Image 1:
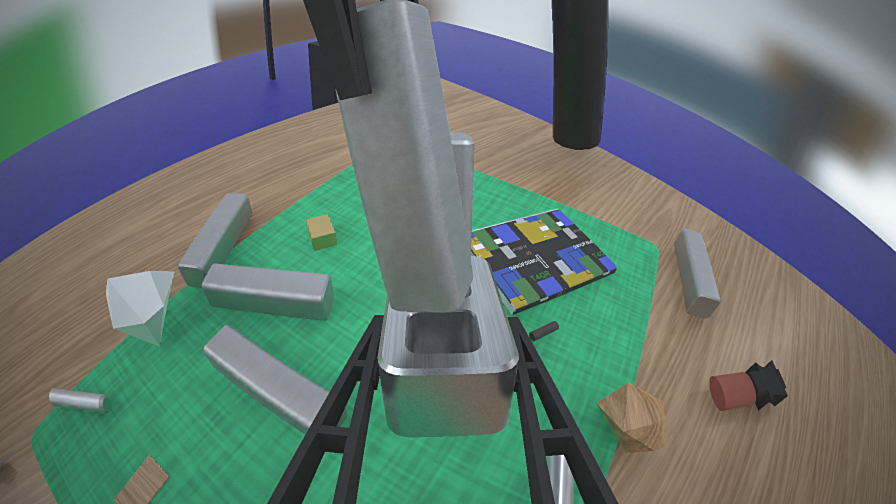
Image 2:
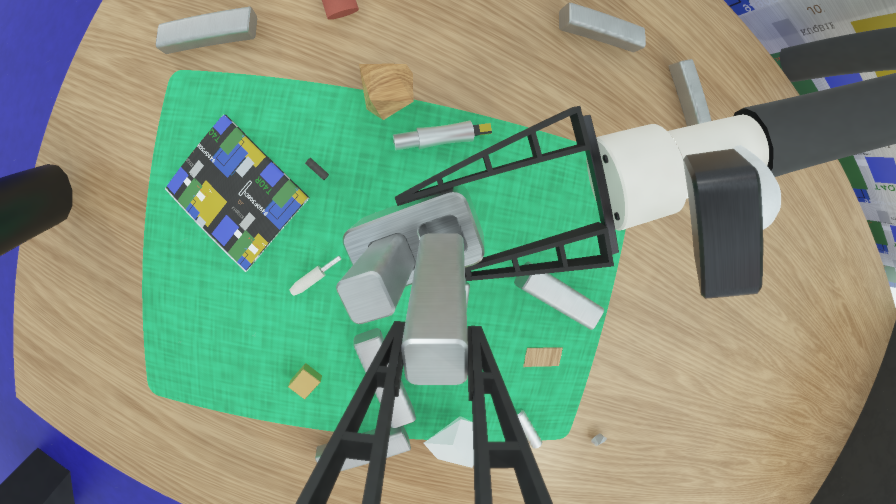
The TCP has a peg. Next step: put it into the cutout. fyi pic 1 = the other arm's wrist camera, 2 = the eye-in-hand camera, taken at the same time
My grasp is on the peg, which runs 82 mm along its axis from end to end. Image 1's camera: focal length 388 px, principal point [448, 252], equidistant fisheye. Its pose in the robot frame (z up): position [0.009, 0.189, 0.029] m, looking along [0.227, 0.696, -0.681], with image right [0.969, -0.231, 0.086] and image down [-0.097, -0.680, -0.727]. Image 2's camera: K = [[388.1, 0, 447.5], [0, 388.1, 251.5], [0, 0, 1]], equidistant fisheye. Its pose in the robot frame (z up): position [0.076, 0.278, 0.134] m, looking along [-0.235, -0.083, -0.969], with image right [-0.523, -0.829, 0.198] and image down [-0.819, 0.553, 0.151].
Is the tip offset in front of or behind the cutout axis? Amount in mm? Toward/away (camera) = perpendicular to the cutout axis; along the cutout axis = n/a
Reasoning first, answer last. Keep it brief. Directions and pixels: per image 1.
Image 1: tip at [433, 293], cutout at [442, 329]
Image 2: tip at [442, 252], cutout at [442, 239]
Let g be the gap along the axis, d the offset away from image 1's camera, and s the offset to the right in image 1
s ≈ -2.8 mm
In image 1 it looks 11.2 mm out along the axis: 0.8 g + 0.6 d + 0.01 s = 11.2
In image 2 it looks 1.8 mm across the axis (right is positive): -0.81 d - 0.58 s = 1.8
Solving: g = 14.2 mm, d = -0.2 mm
Answer: 0.2 mm in front
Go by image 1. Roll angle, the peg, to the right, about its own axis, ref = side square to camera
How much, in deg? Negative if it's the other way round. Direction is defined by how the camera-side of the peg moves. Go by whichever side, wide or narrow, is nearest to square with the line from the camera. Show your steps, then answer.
Across its tip, its midline runs from [403, 292] to [464, 293]
Square to the camera, that would run from [401, 300] to [465, 286]
So it's rolled about 25° to the left
Answer: -25
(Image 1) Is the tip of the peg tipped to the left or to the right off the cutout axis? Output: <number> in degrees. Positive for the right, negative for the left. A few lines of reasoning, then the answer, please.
Tip at [433, 293]
50 mm back along its center line: [398, 129]
If it were straight, that would be at [432, 126]
The difference has a component of 33.7 px to the left
At about 3.85 px/mm, that's 33.7 / 3.85 = 8.8 mm
Its tail end leans asin(8.8 / 50) = 10° that way, so its tip points to the right
Answer: 10
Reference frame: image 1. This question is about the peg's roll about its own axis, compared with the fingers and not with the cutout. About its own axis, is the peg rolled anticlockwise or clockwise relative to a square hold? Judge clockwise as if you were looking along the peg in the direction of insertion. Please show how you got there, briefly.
Across its tip, its midline runs from [403, 292] to [464, 293]
Square in the fingers, that would run from [404, 291] to [464, 295]
So it's rolled about 5° anticlockwise
Answer: anticlockwise
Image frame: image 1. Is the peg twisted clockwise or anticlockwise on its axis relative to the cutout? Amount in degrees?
20 deg clockwise
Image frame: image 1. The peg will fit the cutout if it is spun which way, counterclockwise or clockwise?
counterclockwise
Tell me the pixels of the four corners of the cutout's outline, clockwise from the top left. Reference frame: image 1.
[408, 311], [473, 309], [481, 350], [406, 352]
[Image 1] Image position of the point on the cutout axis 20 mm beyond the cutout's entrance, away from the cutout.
[442, 276]
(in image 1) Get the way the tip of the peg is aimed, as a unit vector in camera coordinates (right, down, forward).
[0.17, 0.89, 0.43]
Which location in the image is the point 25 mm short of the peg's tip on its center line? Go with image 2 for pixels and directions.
[440, 277]
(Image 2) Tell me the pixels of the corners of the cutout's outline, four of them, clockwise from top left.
[415, 227], [454, 213], [468, 251], [430, 263]
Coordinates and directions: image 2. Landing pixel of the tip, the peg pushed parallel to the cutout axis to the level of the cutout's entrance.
[444, 243]
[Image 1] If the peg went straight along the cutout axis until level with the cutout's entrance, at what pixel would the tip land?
[433, 330]
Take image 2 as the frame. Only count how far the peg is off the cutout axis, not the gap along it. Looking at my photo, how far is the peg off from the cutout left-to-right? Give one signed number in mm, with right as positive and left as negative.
+1.8 mm
